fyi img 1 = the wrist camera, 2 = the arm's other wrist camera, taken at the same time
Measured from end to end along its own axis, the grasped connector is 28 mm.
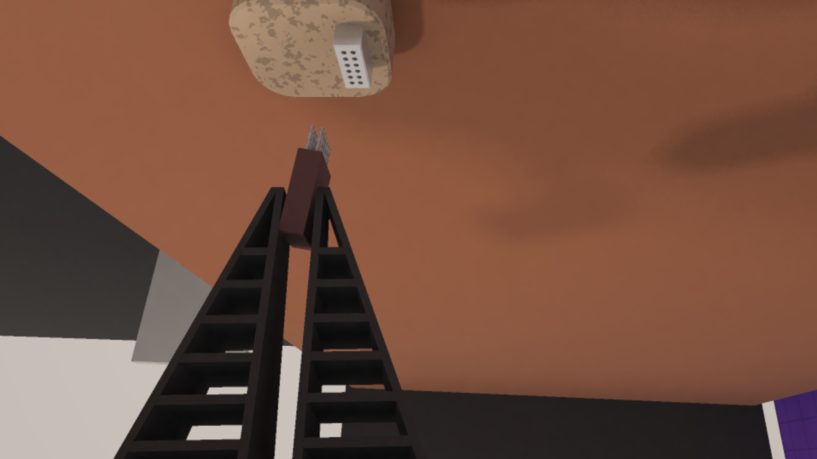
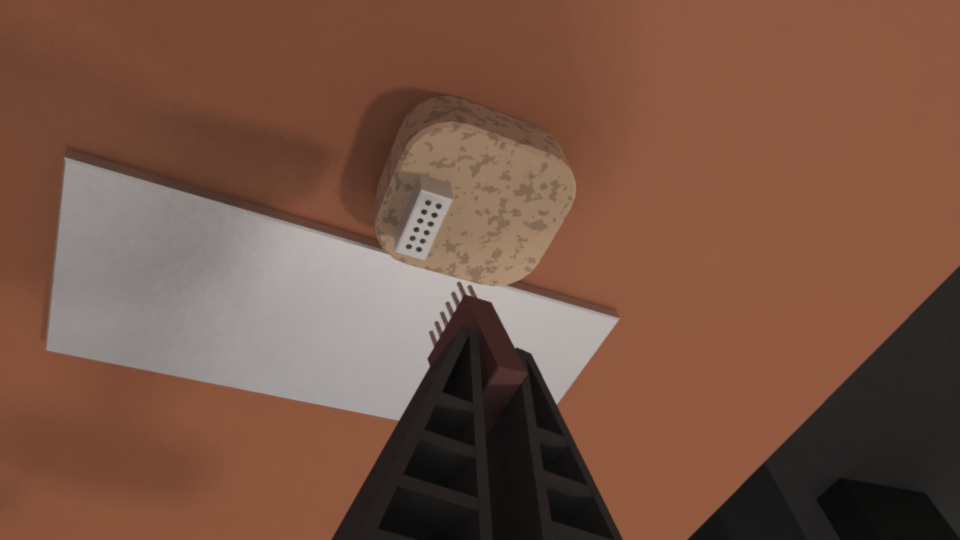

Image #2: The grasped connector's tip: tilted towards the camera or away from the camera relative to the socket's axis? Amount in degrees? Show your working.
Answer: Tip at (450,309)
20 mm back along its center line: (476,373)
If it were straight, that would be at (459,381)
The difference has a component of 4.6 px towards the camera
At about 3.83 px/mm, that's 4.6 / 3.83 = 1.2 mm
Its back end leans asin(1.2 / 20) = 3° that way, so its tip points away from the camera
Answer: away, 3°

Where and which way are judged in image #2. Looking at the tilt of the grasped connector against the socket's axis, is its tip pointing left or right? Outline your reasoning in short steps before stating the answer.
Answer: Tip at (450,309)
20 mm back along its center line: (476,373)
If it were straight, that would be at (459,381)
The difference has a component of 18.5 px right
At about 5.53 px/mm, that's 18.5 / 5.53 = 3.3 mm
Its back end leans asin(3.3 / 20) = 9° that way, so its tip points left
Answer: left

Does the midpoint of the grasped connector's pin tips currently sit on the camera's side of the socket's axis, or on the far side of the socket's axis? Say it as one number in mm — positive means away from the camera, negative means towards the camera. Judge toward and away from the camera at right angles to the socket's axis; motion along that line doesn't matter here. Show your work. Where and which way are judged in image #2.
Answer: Image #2: tip at (450,309), socket at (423,227)
Image #1: tip at (321,138), socket at (352,68)
Let g be the gap along the axis, d the offset away from image #2's camera, and s the offset to the right in image #2
s ≈ 3.9 mm
In image #2 it looks 17.3 mm out along the axis: 0.55 g + 0.84 d - 0.02 s = 17.3
In image #1 it looks 18.7 mm out along the axis: 0.77 g - 0.48 d + 0.42 s = 18.7
Solving: g = 24.9 mm, d = 4.4 mm
Answer: 4.4

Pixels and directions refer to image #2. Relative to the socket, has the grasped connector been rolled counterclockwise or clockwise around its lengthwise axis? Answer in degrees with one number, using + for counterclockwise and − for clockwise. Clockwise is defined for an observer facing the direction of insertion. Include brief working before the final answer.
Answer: Across its tip, its midline runs from (436,333) to (464,285)
Matched to the socket, that would run from (439,334) to (461,284)
So it's rolled about 6° clockwise
Answer: -6

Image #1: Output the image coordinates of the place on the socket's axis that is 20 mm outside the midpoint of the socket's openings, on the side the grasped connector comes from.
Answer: (345,127)

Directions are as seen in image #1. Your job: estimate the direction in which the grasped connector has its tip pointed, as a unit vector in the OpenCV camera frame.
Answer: [0.17, -0.95, 0.27]

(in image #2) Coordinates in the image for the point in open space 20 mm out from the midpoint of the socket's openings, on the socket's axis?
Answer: (428,280)

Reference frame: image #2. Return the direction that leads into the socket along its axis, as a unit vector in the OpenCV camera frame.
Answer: [-0.12, -0.60, 0.79]

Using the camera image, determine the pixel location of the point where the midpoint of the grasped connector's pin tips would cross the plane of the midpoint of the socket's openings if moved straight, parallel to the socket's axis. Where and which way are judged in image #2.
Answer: (441,241)

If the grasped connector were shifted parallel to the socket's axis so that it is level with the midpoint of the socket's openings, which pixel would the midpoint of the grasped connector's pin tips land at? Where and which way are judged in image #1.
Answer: (331,63)

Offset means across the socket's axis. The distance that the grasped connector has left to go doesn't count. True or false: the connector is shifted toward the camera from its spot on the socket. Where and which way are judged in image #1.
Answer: True

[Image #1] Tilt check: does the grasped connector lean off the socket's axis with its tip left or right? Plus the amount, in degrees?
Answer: right, 5°

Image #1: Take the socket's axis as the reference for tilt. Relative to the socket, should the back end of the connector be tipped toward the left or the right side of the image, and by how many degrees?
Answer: Toward the right side, 5 degrees
